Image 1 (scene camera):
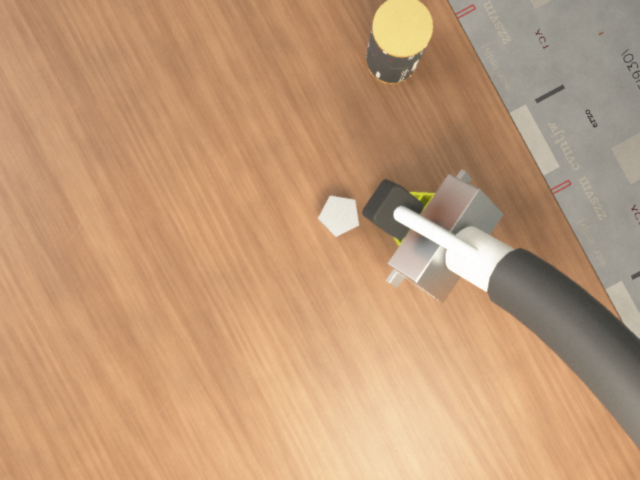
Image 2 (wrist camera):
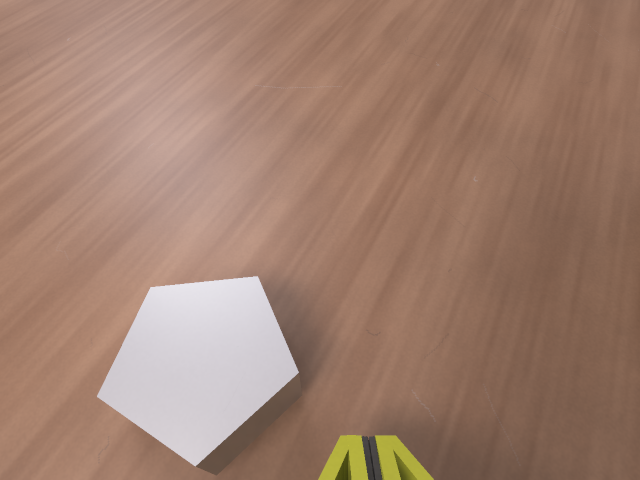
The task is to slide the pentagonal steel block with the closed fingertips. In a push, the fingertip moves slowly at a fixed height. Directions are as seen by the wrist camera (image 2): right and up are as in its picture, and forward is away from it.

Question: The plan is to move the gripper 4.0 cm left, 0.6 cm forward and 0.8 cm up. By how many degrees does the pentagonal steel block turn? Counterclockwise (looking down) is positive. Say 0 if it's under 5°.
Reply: -40
